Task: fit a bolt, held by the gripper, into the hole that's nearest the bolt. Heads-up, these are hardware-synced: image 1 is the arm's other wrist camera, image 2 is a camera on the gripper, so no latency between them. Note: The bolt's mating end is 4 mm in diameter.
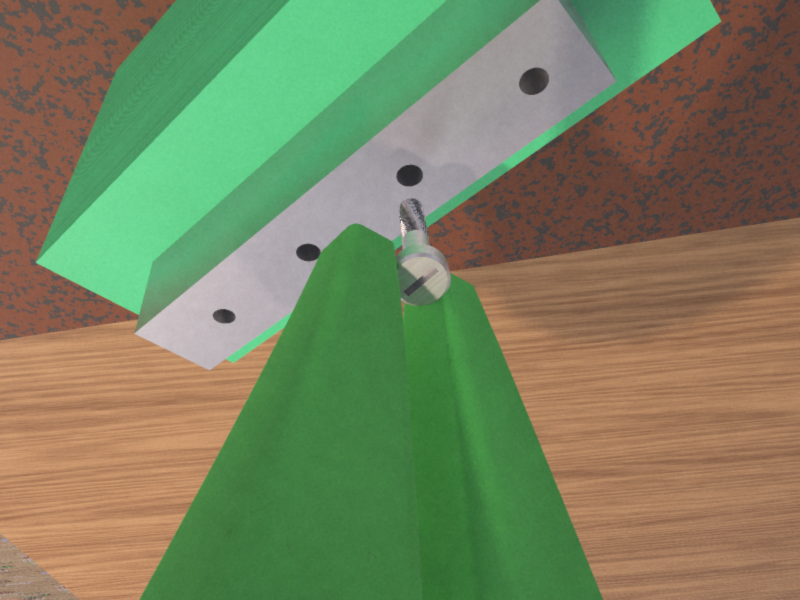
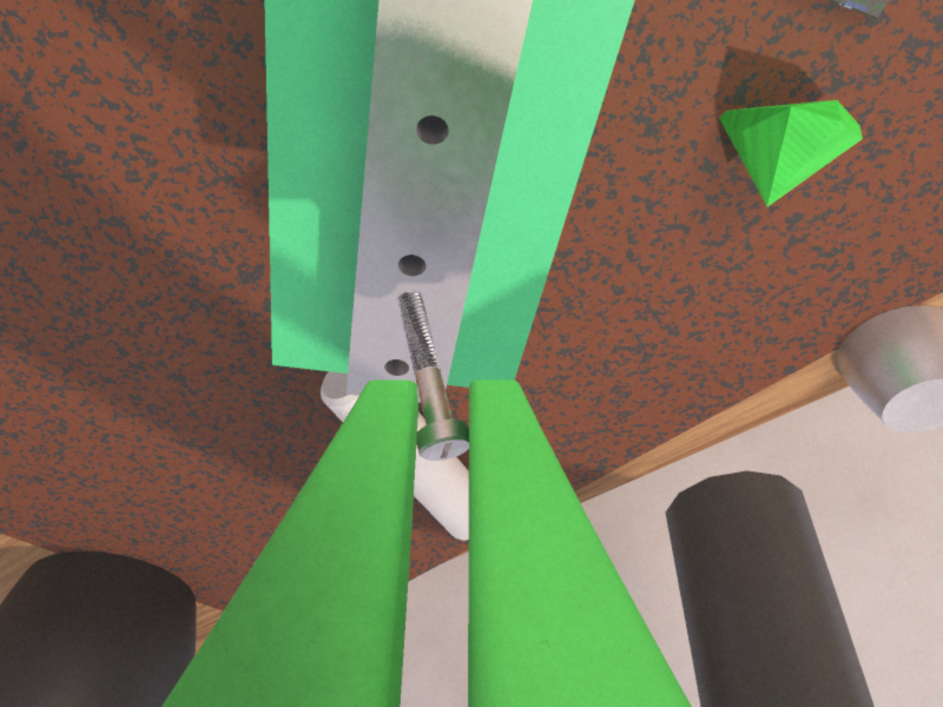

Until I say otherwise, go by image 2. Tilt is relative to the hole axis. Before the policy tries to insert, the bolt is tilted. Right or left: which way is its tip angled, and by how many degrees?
Left, 15 degrees
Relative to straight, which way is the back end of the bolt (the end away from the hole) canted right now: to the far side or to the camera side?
Far side
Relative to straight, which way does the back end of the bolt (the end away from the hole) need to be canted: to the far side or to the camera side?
Camera side
